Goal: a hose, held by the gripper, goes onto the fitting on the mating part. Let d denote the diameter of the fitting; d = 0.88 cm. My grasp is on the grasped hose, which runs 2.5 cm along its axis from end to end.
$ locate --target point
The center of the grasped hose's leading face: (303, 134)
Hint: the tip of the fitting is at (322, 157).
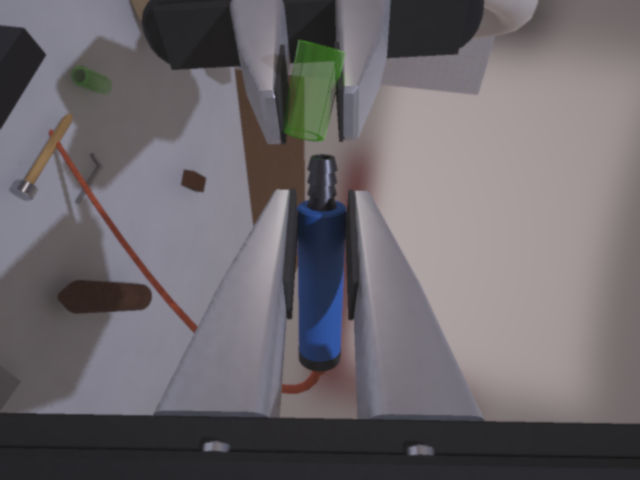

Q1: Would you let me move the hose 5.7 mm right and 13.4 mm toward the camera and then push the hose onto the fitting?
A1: No. Tilt the hose's tail end 12° left, pivoting on its leading end. Then make that move, and slide it straight on.
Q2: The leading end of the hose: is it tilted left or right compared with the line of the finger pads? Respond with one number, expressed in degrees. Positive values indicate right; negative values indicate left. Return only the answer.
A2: -16
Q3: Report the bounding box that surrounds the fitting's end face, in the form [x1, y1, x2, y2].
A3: [310, 154, 334, 160]
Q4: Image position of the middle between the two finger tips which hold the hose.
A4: (310, 118)
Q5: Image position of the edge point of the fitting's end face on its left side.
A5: (310, 157)
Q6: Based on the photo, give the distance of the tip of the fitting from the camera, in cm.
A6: 11.9 cm
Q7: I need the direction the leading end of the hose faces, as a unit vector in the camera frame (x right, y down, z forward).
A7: [-0.23, 0.87, 0.44]
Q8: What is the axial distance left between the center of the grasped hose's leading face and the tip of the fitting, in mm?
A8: 3.5
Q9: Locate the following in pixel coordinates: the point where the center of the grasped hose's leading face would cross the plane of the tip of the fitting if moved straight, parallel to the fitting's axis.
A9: (303, 146)
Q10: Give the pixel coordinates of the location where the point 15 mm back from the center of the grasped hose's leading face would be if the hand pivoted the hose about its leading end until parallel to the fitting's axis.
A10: (303, 82)
